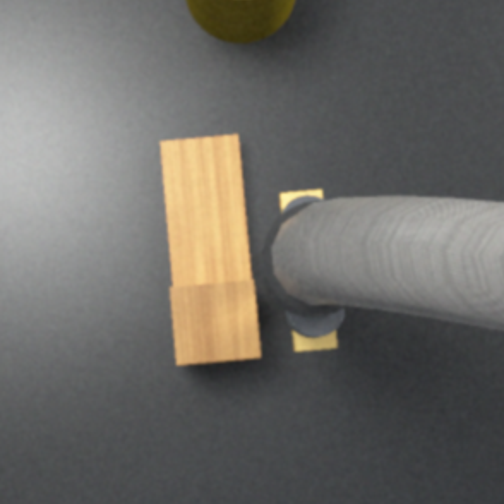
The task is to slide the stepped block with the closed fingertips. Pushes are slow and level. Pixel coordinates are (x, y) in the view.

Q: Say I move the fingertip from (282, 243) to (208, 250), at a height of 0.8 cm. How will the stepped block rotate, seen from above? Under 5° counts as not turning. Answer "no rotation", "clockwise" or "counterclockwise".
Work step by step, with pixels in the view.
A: In the view, it goes mostly left.
The center of mass is at (212, 286).
The push's line passes above the center of mass.
Pushing left, above the center of mass, turns it counterclockwise.
Answer: counterclockwise
